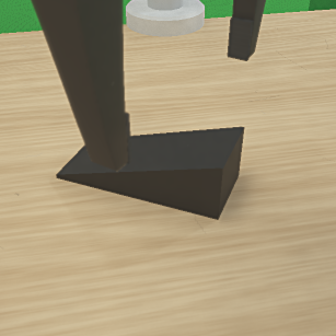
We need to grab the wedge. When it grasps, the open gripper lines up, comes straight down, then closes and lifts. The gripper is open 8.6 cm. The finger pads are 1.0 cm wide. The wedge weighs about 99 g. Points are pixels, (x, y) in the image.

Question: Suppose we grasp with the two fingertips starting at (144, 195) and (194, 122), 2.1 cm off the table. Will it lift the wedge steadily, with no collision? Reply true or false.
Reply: true
